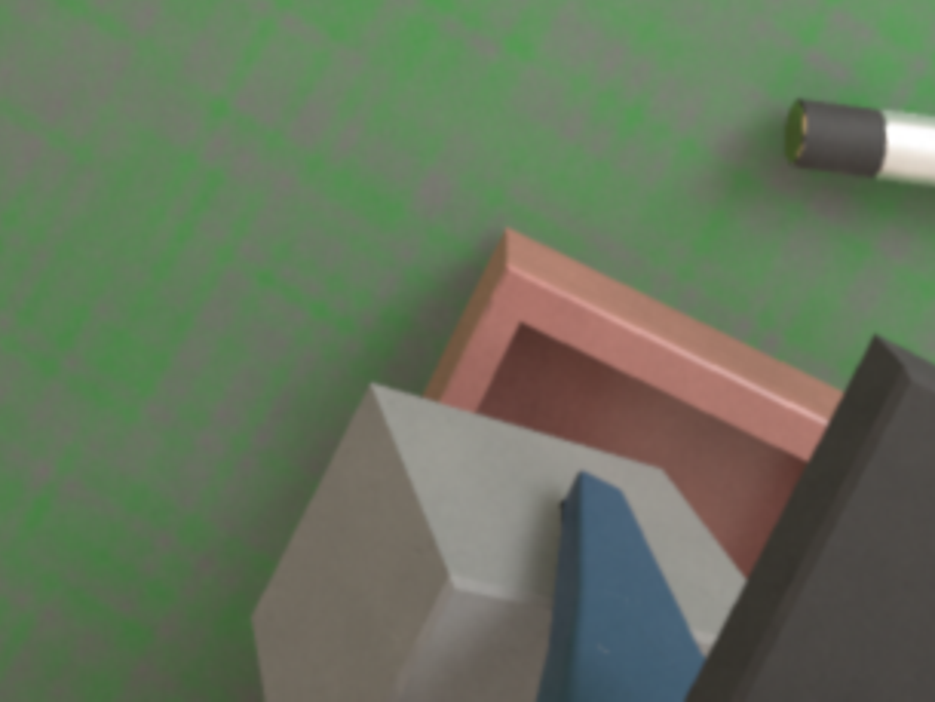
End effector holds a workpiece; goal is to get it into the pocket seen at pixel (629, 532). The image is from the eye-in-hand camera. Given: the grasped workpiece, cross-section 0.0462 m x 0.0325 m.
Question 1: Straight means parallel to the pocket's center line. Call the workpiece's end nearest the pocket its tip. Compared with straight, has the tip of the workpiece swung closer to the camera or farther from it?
closer
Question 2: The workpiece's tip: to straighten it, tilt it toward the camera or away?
Away, by 12°.
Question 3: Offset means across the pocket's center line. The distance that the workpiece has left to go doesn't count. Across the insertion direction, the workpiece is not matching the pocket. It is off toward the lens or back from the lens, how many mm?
Toward the lens, 8 mm.
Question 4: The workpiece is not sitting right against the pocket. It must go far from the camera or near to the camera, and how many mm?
Far from the camera, by 8 mm.
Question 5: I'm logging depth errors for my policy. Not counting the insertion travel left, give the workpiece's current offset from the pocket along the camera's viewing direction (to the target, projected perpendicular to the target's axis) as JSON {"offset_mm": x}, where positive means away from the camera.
{"offset_mm": -8}
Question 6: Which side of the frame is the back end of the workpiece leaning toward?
Right
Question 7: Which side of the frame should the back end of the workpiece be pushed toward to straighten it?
Left
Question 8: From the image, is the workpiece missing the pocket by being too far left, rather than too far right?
Yes
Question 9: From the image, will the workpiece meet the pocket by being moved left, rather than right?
No
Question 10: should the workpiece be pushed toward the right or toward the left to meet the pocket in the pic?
toward the right
